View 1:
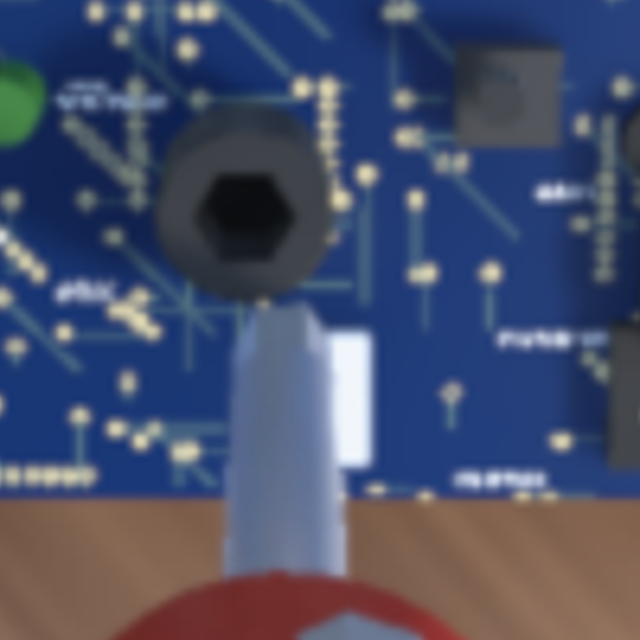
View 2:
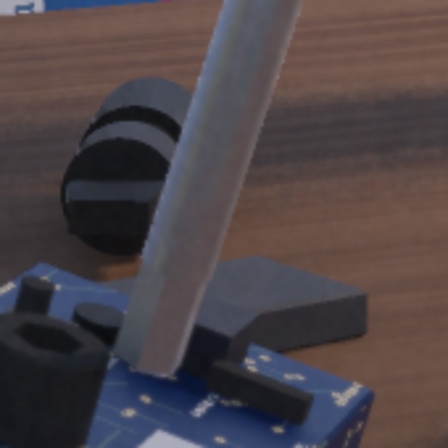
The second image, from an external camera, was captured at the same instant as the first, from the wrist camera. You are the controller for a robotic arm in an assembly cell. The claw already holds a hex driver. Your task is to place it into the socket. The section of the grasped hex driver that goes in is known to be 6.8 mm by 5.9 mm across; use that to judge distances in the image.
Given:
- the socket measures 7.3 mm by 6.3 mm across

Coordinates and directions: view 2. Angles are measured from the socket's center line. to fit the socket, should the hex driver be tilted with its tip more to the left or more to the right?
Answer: right

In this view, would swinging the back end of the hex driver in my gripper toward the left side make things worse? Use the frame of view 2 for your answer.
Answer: No

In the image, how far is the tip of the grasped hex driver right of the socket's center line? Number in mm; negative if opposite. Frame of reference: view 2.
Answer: 9.4

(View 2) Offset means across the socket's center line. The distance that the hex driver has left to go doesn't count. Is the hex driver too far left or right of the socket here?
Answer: right

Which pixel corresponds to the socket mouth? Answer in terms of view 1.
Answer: (244, 217)

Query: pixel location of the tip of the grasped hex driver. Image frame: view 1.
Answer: (283, 345)

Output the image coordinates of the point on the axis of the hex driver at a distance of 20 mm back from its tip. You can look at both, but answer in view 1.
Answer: (284, 445)

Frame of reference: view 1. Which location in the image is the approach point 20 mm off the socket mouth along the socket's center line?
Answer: (239, 294)

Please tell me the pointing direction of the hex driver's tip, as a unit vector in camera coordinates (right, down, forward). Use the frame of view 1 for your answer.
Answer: [-0.01, -0.31, 0.95]

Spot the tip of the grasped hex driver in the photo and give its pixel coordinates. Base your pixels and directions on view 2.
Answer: (145, 362)

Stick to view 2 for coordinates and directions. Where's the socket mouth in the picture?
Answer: (48, 338)

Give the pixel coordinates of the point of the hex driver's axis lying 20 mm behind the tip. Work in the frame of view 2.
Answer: (208, 169)

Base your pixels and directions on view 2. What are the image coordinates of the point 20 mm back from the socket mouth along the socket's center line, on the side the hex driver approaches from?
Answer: (102, 142)

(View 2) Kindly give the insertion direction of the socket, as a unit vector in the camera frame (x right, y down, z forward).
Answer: [-0.24, 0.92, 0.31]

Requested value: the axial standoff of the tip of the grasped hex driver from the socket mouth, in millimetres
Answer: 0.2

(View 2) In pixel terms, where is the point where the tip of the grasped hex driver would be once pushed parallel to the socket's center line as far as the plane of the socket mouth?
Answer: (144, 365)

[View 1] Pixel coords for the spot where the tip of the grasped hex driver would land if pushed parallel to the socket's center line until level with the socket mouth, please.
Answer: (283, 344)

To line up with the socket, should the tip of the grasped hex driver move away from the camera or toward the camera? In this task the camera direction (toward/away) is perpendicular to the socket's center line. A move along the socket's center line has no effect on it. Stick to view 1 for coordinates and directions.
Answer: Toward

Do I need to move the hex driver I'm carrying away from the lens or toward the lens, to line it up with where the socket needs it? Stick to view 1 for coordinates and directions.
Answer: I need to move it toward the lens.
